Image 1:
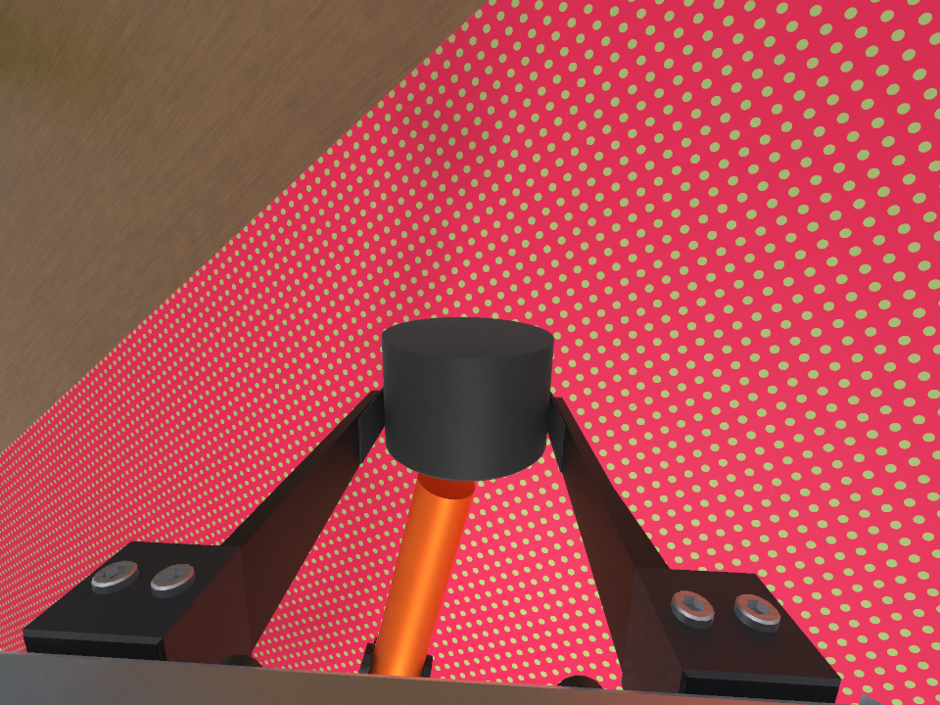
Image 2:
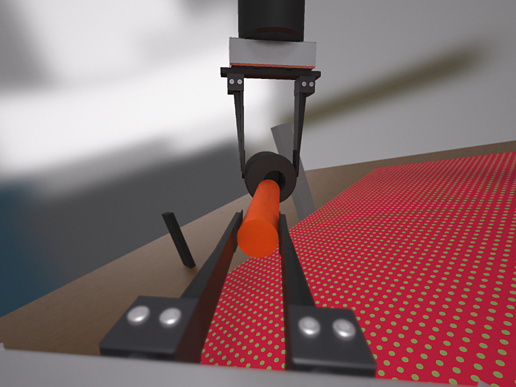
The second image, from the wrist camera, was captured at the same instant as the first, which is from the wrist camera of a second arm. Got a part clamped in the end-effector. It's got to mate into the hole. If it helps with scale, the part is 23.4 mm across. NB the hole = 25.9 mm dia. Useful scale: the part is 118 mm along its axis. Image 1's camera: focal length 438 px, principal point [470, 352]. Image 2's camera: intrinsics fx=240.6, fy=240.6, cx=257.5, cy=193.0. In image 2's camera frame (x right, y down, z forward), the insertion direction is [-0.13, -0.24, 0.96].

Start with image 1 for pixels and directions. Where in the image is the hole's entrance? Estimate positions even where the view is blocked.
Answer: [474, 437]

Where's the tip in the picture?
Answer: [446, 480]

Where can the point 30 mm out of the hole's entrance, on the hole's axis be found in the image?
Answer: [473, 506]

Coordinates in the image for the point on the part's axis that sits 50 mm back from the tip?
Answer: [420, 579]

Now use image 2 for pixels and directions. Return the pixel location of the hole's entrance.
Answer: [274, 182]

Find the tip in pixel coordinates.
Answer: [268, 190]

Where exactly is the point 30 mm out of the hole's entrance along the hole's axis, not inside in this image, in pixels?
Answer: [280, 187]

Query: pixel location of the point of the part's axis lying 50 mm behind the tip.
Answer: [265, 204]

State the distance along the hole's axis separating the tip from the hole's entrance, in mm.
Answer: 21.8 mm

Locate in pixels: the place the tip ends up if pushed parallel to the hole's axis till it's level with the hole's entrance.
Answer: [264, 186]

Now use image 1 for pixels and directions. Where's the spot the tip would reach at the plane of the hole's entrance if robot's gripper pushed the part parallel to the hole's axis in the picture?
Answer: [447, 430]

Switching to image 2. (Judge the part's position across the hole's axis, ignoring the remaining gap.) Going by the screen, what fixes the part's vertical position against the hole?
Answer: Bring it higher

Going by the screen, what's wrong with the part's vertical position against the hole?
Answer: It's low

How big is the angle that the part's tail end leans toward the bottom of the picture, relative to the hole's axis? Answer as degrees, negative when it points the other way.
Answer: 0

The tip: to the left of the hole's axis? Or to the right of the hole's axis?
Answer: Left

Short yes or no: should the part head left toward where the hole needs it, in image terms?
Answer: No

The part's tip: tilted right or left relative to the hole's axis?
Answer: Right
